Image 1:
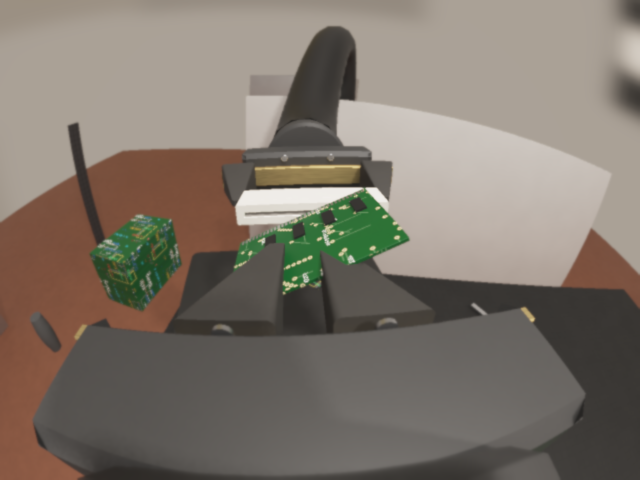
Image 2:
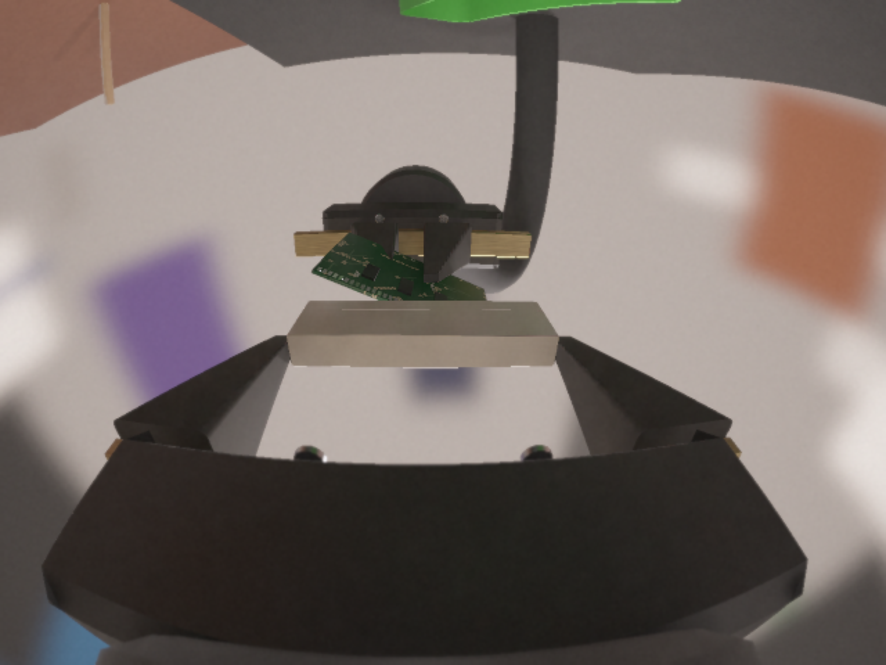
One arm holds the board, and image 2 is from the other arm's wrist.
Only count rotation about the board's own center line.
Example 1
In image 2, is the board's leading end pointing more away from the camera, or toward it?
Toward
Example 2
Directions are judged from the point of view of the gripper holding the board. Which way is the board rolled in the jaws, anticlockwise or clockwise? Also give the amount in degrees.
Anticlockwise, 23°
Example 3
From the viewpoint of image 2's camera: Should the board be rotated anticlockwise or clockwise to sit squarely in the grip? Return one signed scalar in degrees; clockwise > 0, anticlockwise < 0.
-23
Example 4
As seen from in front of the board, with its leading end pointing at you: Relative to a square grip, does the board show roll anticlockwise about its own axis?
No
